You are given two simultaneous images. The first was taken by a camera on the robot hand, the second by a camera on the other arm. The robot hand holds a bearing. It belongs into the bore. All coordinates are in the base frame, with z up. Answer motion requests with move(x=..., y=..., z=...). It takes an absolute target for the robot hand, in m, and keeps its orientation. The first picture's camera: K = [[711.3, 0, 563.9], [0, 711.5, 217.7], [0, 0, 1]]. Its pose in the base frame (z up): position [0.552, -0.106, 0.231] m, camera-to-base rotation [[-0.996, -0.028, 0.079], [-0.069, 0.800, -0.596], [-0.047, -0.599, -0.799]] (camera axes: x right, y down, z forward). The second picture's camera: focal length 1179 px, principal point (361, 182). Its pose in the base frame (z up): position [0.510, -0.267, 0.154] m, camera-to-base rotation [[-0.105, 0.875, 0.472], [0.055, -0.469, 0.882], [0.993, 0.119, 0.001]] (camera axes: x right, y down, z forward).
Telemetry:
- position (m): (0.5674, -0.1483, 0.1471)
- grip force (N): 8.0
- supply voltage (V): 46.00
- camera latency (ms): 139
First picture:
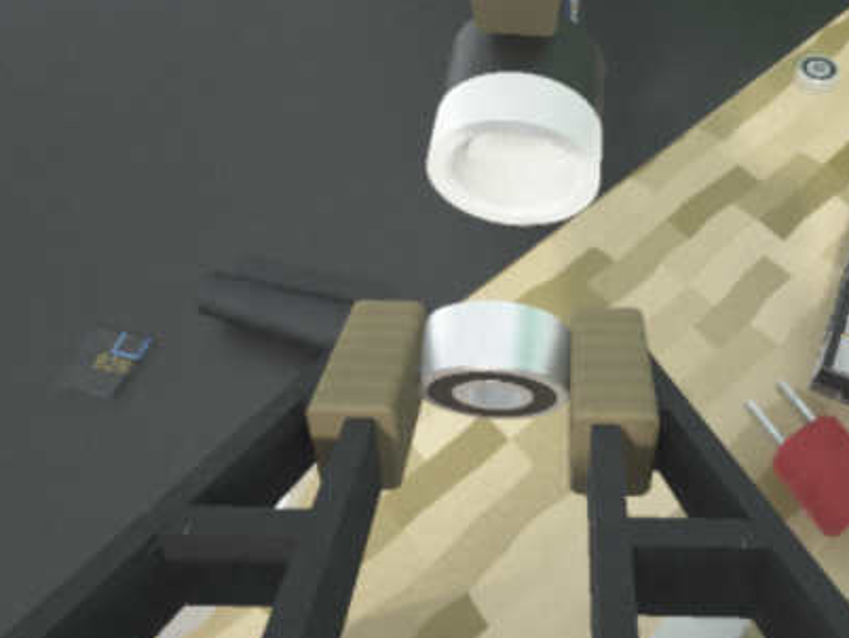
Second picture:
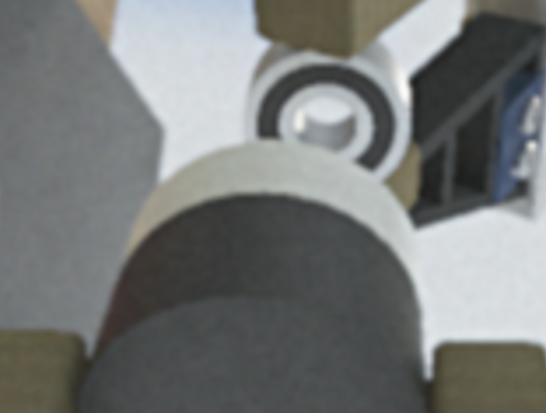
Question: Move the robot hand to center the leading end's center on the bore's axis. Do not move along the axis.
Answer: move(x=0.5689, y=-0.1485, z=0.1434)
